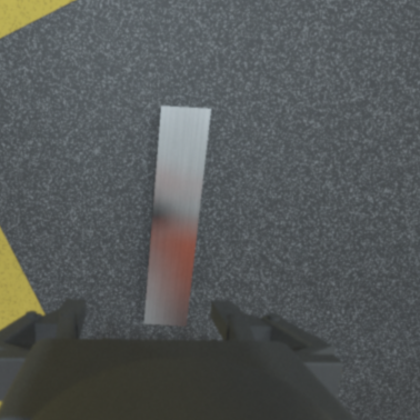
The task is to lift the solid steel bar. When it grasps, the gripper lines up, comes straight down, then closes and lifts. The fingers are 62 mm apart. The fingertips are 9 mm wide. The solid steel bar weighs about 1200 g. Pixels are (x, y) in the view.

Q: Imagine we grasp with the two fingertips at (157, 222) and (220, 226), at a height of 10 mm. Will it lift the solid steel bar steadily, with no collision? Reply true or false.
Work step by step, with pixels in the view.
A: Way in: a finger hits the solid steel bar at (152, 217).
Answer: false
